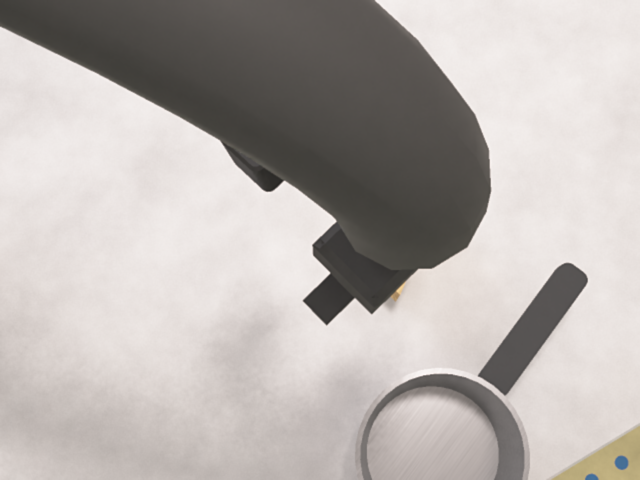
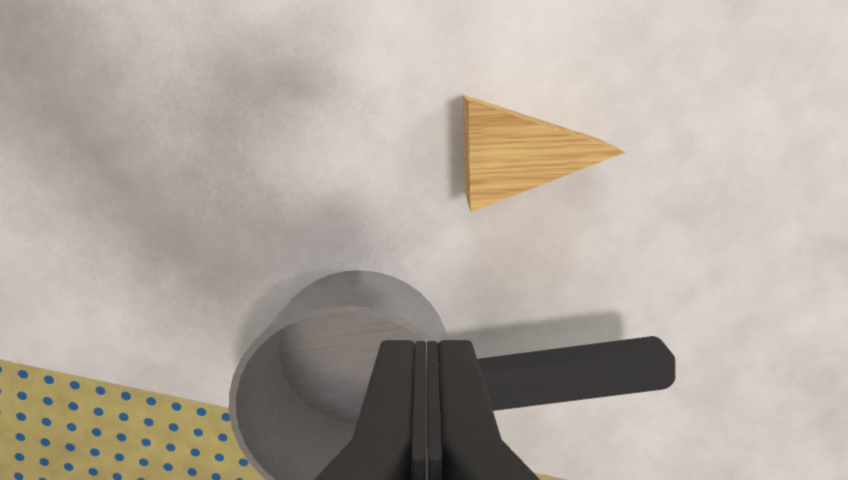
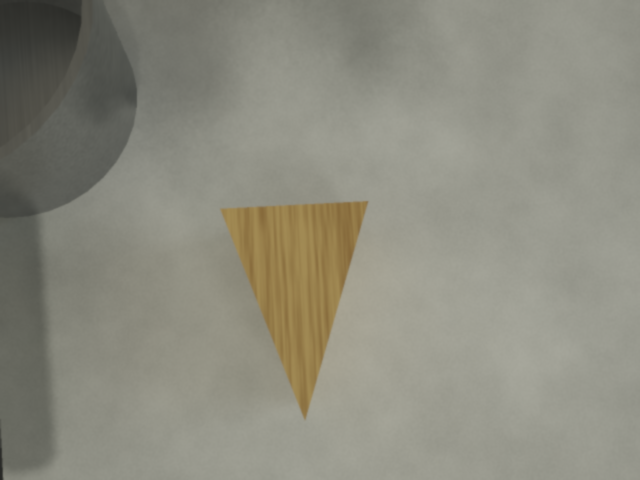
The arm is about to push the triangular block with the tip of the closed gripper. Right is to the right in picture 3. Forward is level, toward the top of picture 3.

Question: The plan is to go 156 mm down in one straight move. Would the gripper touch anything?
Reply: No.
